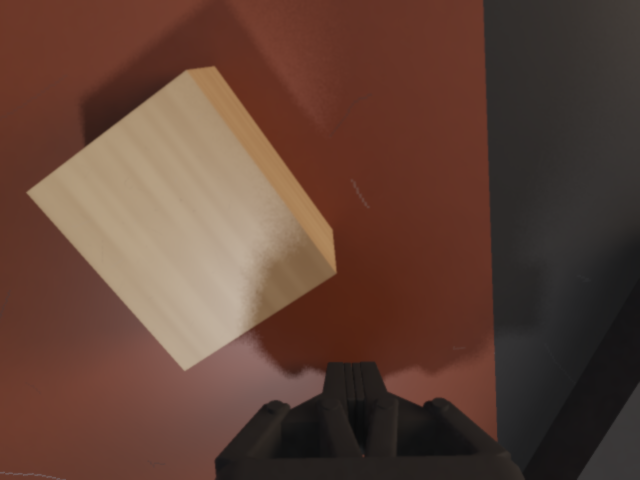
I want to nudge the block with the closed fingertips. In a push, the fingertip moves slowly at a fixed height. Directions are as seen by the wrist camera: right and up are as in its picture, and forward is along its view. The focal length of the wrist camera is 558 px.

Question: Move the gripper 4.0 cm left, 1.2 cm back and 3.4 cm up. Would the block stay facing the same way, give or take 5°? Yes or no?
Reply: No

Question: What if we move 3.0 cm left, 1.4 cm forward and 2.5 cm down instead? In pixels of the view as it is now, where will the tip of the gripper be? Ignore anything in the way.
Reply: [264, 448]

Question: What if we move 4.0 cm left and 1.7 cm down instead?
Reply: [230, 440]

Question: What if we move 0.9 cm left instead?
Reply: [323, 388]
